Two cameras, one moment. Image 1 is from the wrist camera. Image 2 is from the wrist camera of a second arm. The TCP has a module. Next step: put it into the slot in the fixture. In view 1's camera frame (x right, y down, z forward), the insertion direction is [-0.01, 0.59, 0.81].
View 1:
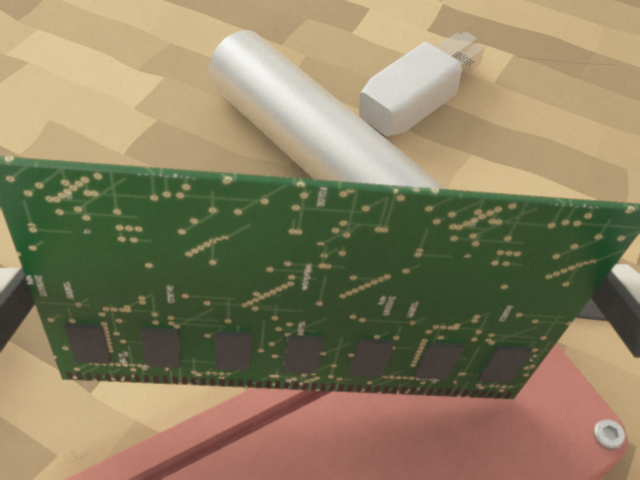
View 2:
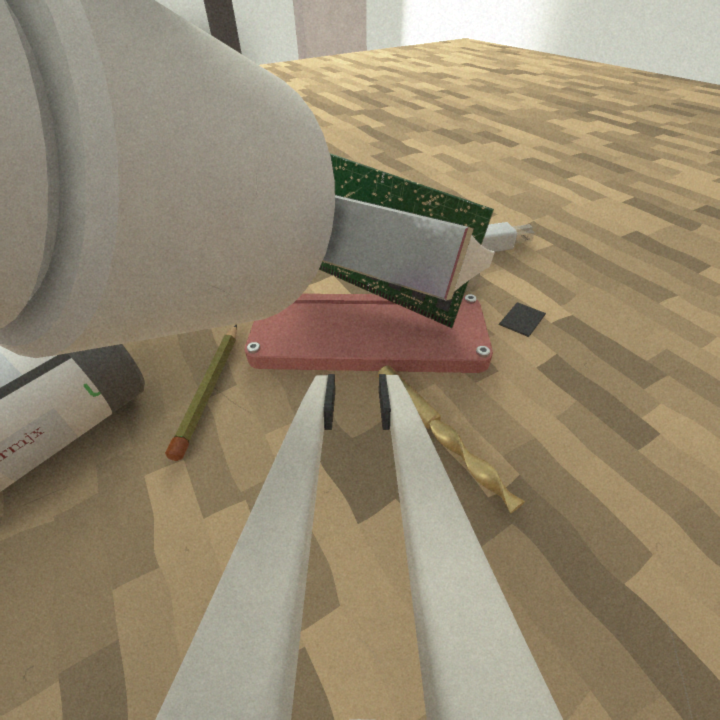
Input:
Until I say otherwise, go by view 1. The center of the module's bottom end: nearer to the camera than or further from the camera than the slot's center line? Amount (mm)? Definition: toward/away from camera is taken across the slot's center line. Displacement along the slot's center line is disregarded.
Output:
Further, 0.5 mm

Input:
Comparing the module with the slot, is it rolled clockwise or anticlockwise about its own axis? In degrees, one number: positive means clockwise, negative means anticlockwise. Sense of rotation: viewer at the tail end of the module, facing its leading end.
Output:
28.2

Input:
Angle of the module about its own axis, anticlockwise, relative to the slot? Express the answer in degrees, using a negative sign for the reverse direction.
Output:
-28.2

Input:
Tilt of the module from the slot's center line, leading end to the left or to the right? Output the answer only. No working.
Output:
Left

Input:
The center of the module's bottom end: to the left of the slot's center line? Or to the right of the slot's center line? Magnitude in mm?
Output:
Left, 0.3 mm

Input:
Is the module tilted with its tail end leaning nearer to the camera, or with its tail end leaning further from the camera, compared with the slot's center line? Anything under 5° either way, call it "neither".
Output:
neither

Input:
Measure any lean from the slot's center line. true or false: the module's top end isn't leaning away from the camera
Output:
false

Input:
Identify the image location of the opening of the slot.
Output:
[297, 401]

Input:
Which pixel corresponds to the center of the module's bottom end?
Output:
[295, 387]

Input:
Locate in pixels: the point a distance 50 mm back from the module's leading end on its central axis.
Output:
[322, 250]

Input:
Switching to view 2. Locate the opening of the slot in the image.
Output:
[371, 302]

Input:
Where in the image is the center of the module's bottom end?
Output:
[371, 292]

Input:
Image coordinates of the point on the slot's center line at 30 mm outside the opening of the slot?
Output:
[371, 256]

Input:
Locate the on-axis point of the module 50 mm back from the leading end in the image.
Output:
[383, 208]

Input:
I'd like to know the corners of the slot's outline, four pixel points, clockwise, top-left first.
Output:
[286, 299], [458, 301], [459, 305], [285, 303]

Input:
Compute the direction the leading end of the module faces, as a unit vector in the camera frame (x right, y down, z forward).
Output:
[-0.09, 0.68, 0.73]

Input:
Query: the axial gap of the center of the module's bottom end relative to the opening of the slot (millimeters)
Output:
6.8 mm

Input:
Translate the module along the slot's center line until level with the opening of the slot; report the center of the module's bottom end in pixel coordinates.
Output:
[371, 301]

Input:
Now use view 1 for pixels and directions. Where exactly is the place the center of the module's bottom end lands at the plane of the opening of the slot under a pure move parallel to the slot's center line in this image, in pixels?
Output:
[295, 399]

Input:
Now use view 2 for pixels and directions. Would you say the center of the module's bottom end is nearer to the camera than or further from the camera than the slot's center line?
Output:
Further

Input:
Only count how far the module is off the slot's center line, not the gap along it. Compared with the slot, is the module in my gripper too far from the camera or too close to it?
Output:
It's too far from the camera.
